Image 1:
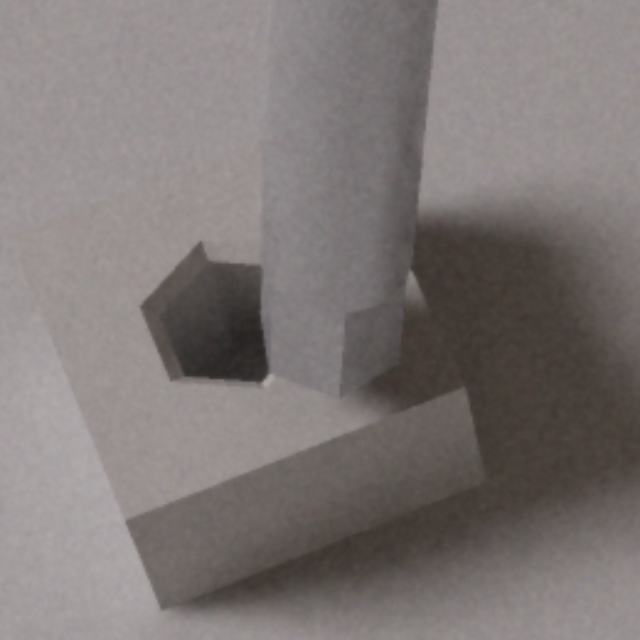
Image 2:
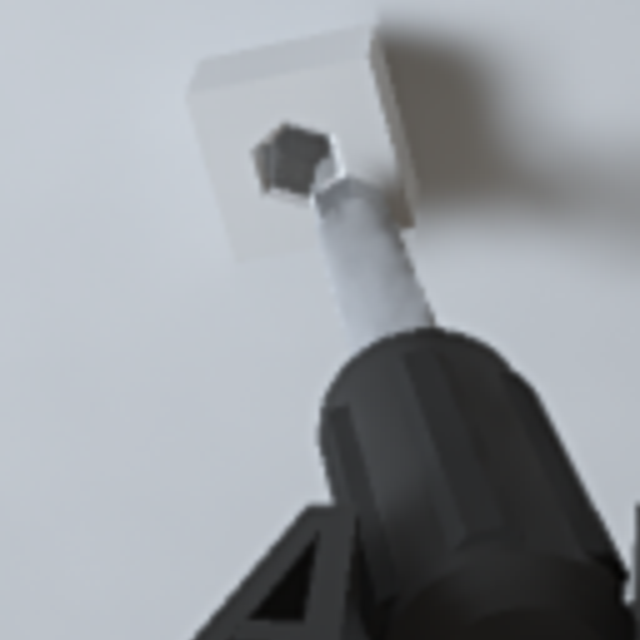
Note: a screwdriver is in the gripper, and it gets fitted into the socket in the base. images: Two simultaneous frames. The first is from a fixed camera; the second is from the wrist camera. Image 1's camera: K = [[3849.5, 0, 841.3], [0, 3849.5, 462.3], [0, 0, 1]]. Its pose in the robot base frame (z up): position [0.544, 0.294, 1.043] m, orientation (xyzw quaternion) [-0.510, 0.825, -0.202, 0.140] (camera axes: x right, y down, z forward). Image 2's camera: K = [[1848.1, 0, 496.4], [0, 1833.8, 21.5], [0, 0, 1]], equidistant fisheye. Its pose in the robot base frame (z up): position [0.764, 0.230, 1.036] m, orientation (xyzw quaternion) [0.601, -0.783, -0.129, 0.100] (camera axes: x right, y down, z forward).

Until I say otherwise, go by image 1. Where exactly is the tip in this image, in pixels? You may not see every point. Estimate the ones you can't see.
[329, 343]

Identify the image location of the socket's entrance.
[232, 313]

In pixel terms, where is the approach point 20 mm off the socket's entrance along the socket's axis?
[180, 150]

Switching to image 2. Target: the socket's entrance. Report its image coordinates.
[298, 164]

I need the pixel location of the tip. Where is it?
[347, 209]

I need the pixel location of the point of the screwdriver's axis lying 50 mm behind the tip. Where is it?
[406, 376]

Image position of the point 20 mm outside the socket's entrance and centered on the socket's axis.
[282, 232]

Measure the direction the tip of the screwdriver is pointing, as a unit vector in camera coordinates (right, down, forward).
[-0.19, -0.24, 0.95]

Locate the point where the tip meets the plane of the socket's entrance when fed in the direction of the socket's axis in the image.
[348, 201]

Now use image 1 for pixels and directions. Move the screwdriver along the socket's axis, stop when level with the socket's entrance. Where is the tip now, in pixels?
[334, 361]

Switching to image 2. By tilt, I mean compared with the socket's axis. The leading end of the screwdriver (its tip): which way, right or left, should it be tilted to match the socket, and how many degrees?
Right, 10°

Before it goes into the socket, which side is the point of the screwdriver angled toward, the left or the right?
It's angled toward the left.

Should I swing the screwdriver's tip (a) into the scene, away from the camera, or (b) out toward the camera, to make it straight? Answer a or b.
b

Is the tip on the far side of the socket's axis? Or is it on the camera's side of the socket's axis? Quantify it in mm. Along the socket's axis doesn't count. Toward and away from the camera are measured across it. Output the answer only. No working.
Far side, 4 mm

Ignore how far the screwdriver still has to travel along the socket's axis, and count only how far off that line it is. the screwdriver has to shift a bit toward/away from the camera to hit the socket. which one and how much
toward, 4 mm

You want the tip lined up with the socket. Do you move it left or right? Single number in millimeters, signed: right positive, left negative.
-7

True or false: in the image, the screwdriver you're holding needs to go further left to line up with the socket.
True

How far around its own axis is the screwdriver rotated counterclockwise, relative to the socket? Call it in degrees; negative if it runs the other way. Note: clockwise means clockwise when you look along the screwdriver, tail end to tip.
-13

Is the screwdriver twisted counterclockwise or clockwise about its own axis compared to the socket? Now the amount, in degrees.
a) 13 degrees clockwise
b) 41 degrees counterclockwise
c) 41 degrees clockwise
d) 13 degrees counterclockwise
a

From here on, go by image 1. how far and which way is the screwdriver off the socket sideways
6 mm right

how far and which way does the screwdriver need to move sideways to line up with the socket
6 mm left
